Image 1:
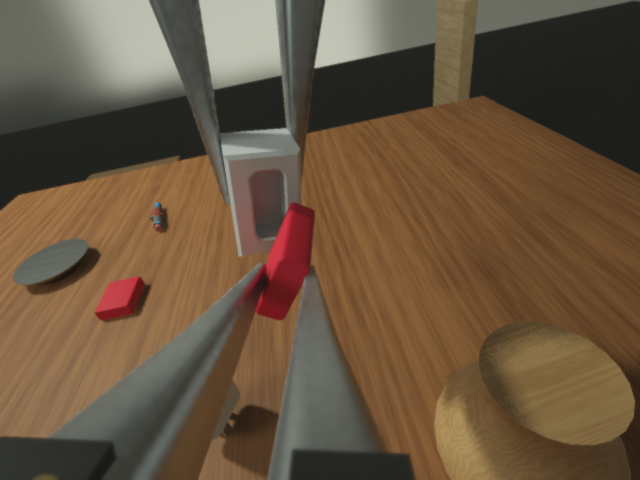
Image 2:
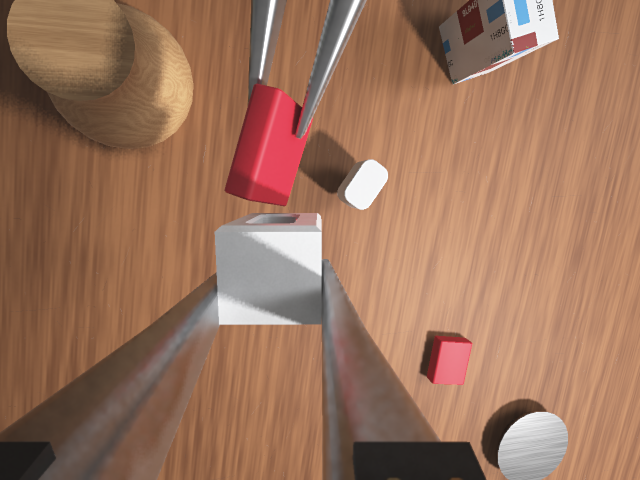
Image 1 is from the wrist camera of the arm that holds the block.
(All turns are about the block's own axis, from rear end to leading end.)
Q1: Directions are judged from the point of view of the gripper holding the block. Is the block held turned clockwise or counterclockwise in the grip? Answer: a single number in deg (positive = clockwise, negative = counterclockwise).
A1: 22
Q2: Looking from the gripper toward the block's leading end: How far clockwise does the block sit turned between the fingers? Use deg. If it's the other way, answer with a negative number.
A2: 22
